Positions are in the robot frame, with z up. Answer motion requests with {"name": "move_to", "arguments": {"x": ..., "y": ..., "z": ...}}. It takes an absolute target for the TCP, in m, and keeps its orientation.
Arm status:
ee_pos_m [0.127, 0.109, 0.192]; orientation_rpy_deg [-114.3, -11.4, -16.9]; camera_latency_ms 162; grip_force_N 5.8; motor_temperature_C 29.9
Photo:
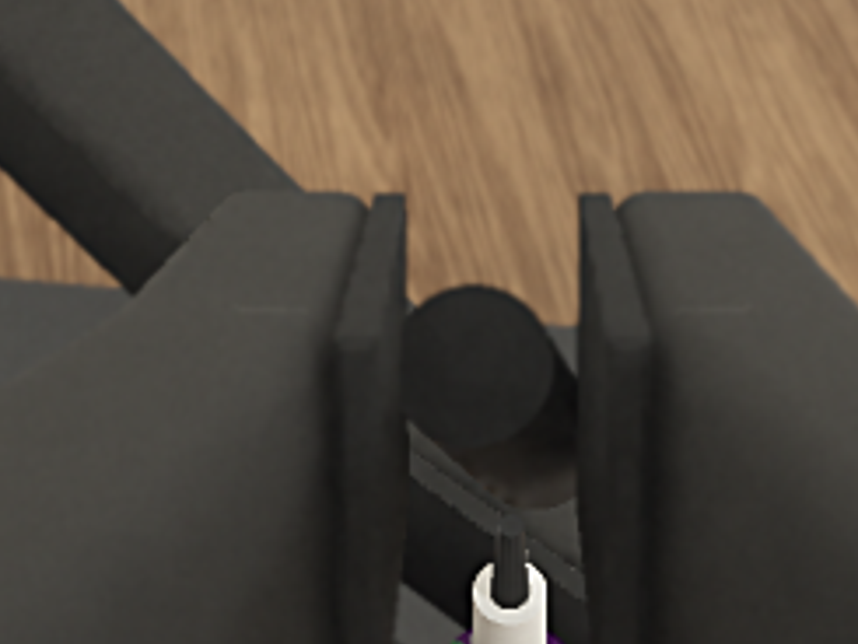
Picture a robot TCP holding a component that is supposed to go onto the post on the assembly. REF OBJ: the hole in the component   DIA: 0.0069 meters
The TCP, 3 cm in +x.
{"name": "move_to", "arguments": {"x": 0.157, "y": 0.109, "z": 0.192}}
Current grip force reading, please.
5.8 N
